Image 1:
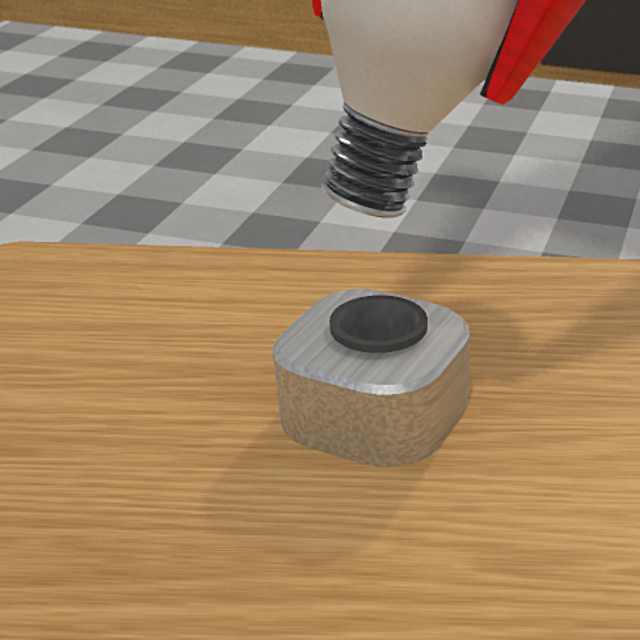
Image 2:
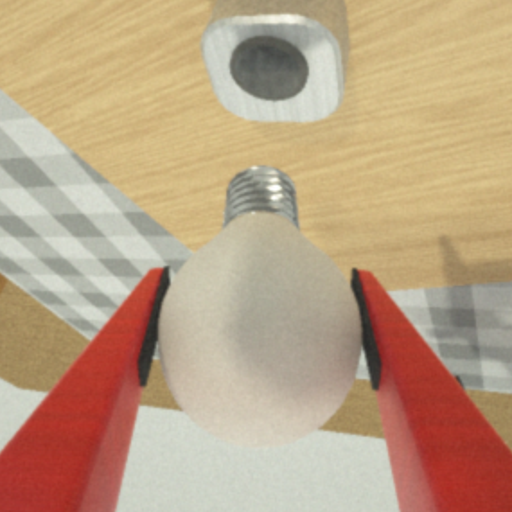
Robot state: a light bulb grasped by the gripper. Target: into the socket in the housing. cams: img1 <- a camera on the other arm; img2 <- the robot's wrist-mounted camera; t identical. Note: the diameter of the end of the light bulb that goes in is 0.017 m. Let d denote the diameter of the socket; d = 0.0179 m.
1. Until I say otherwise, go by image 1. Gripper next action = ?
Swing the light bulb's back end 18 degrees left and 6 degrees closer to the camera, pivoting on its leading end. Shift the light bulb 2 mm right and 10 mm farther from the camera. Then slide it straight in.
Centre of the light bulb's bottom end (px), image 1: (363, 200)
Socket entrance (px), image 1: (378, 319)
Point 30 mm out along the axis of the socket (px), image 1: (373, 189)
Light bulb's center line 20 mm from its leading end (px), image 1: (392, 97)
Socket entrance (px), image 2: (268, 72)
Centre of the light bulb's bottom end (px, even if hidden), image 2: (261, 192)
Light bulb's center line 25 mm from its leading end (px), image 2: (260, 273)
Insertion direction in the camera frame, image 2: [0.20, -0.73, 0.66]
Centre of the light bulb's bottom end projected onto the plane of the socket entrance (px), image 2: (283, 98)
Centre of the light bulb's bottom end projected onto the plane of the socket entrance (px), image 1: (369, 343)
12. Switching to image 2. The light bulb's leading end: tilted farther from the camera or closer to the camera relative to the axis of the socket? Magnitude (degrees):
18 degrees farther
